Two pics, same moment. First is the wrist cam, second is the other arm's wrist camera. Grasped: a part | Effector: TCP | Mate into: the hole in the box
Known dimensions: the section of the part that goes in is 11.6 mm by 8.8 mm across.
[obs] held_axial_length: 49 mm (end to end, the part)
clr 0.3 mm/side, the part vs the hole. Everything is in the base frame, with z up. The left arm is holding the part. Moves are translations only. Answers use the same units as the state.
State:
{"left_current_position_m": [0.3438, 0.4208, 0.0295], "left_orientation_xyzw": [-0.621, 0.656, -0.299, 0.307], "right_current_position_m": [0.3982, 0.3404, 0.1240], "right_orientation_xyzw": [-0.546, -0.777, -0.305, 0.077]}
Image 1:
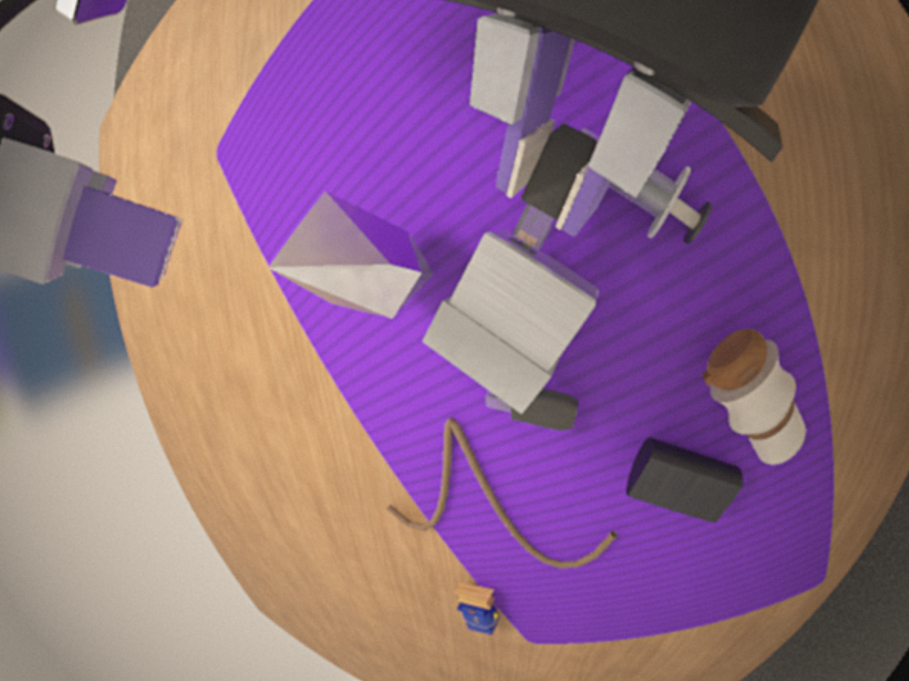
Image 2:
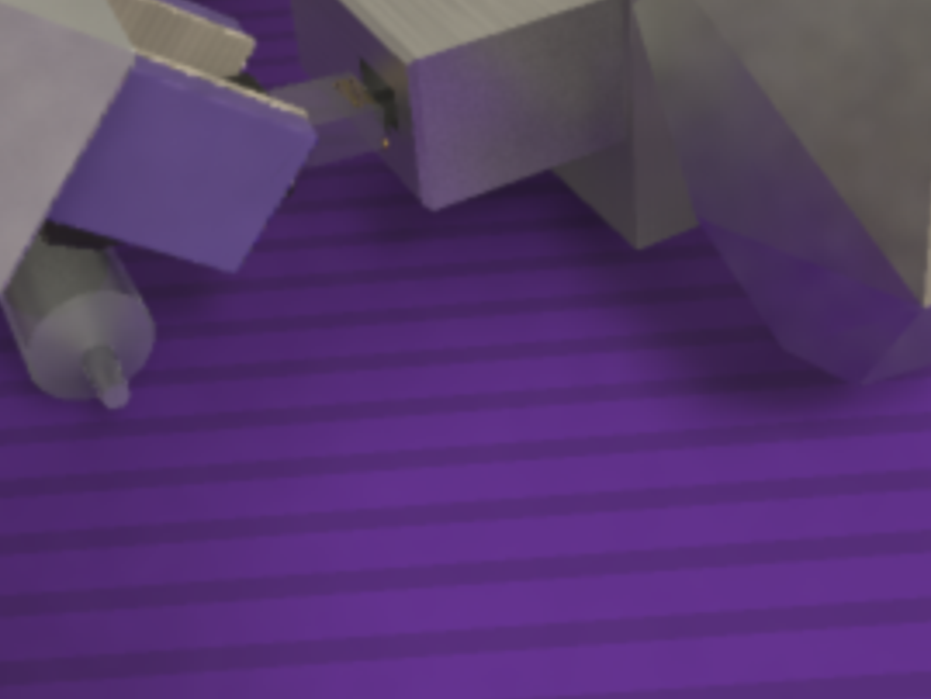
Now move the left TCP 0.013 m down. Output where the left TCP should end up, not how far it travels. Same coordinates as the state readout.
[0.3438, 0.4208, 0.0165]
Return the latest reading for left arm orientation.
[-0.621, 0.656, -0.299, 0.307]
